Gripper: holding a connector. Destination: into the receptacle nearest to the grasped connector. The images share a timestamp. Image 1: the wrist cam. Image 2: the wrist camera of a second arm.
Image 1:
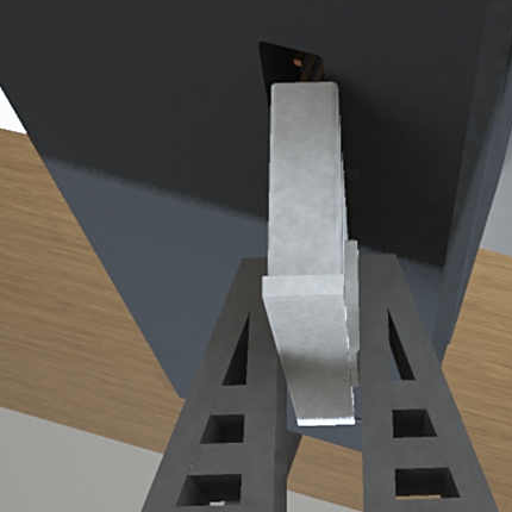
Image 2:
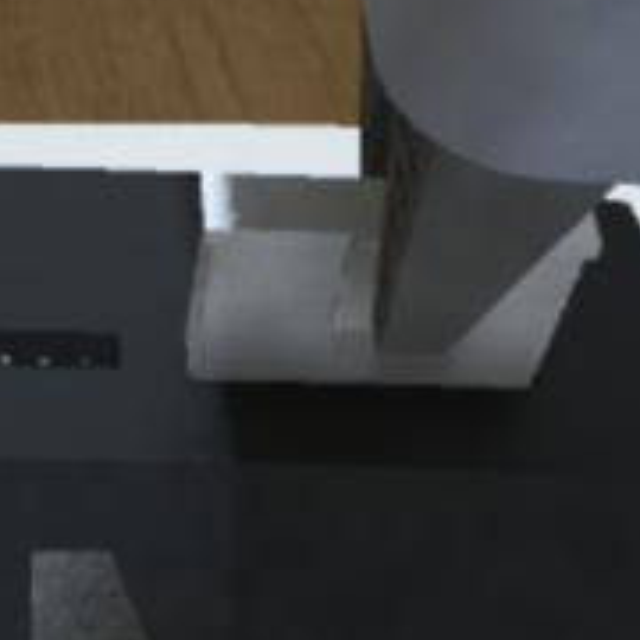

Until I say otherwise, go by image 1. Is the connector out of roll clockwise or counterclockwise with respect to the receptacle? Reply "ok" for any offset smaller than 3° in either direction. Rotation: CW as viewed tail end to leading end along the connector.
ok
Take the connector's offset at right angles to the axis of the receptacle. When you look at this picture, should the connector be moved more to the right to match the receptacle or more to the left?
left
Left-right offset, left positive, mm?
-2.5 mm
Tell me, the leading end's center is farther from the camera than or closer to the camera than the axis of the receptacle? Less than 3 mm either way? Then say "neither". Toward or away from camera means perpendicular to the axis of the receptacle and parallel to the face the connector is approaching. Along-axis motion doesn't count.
neither
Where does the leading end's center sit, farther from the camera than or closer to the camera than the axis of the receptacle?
farther
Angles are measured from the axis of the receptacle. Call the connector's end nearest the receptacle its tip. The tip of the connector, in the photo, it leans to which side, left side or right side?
left
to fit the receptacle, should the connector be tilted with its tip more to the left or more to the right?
right
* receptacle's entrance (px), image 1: [302, 158]
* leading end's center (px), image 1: [316, 182]
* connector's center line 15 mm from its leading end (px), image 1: [316, 294]
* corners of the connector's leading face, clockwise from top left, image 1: [270, 81], [337, 79], [348, 254], [300, 256]
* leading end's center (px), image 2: [360, 358]
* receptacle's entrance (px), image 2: [372, 359]
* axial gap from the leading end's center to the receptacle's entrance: 1.5 mm
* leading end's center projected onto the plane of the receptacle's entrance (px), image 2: [357, 370]
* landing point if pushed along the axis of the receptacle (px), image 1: [320, 172]
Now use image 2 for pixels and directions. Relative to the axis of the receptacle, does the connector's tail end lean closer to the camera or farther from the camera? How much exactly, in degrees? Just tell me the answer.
19° closer
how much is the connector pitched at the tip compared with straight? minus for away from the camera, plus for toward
-19°
